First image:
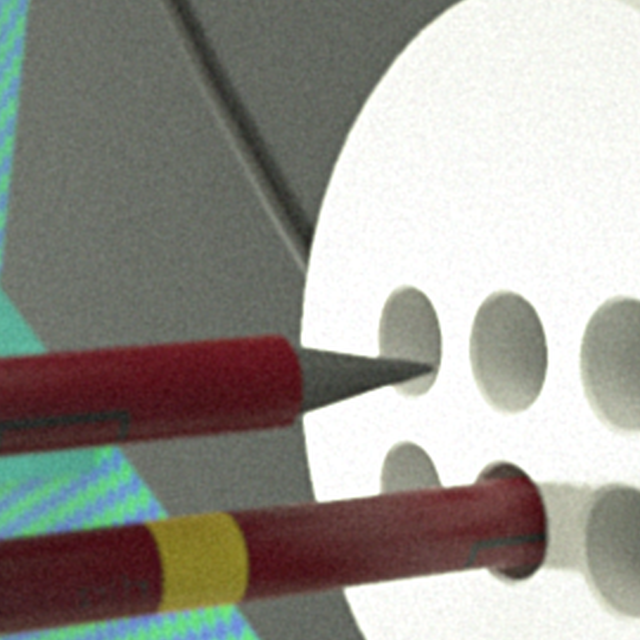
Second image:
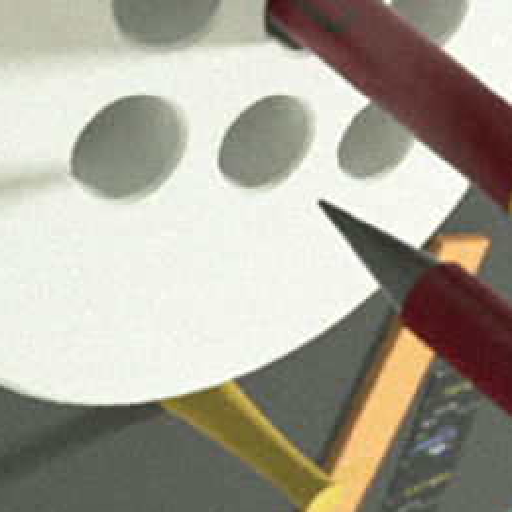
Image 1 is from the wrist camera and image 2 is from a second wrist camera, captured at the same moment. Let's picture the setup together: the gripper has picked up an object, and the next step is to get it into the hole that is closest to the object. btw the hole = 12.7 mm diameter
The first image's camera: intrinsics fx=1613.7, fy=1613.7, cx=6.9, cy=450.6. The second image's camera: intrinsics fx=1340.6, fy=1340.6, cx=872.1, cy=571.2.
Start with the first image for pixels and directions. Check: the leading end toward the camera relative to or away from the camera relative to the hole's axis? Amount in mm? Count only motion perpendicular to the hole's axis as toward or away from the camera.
2.7 mm toward
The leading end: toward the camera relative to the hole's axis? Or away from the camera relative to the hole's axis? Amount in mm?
2.7 mm toward
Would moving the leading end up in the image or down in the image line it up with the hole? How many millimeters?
0.9 mm up
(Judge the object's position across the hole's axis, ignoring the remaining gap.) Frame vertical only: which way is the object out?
Toward the bottom
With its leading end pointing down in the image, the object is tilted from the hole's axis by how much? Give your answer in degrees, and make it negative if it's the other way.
0
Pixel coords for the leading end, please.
(431, 368)
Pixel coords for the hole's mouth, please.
(506, 353)
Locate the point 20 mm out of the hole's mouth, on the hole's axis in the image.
(339, 367)
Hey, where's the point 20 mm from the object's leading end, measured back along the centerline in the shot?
(254, 384)
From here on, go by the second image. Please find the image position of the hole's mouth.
(267, 145)
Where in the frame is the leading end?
(319, 201)
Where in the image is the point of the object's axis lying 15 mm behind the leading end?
(417, 283)
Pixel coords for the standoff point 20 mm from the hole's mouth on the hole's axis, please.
(393, 250)
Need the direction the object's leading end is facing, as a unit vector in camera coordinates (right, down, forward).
[-0.76, -0.63, 0.12]
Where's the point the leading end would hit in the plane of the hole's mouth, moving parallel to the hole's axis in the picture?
(249, 142)
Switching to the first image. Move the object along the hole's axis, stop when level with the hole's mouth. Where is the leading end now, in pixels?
(523, 360)
